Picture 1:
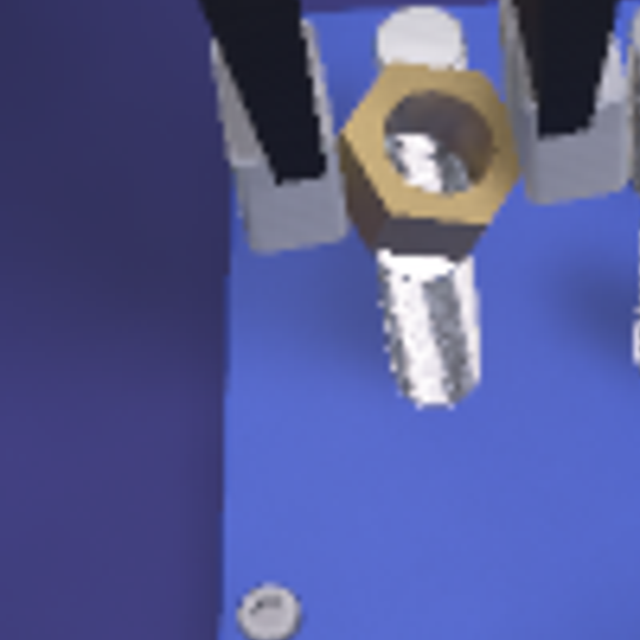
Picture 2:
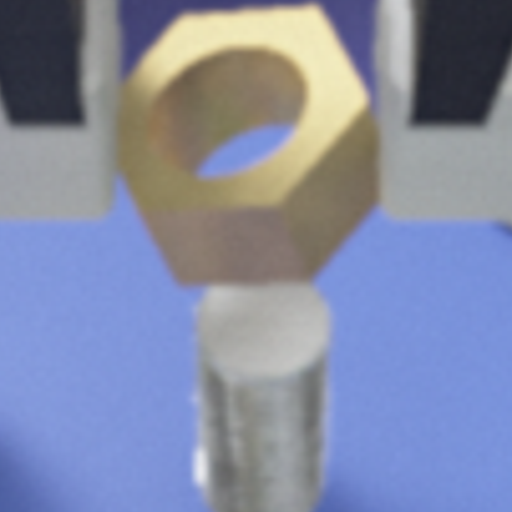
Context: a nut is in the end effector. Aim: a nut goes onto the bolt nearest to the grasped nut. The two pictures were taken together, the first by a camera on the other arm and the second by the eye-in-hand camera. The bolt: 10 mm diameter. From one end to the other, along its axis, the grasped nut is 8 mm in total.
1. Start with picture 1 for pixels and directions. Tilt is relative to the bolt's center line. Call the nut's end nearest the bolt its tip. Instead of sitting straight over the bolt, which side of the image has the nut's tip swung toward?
Left
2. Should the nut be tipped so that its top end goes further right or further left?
left
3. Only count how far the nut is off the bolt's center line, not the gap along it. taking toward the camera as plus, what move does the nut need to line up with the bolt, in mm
-2.3 mm
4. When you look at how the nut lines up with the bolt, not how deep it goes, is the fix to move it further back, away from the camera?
Yes
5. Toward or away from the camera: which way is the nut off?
Toward the camera
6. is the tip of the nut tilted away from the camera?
yes
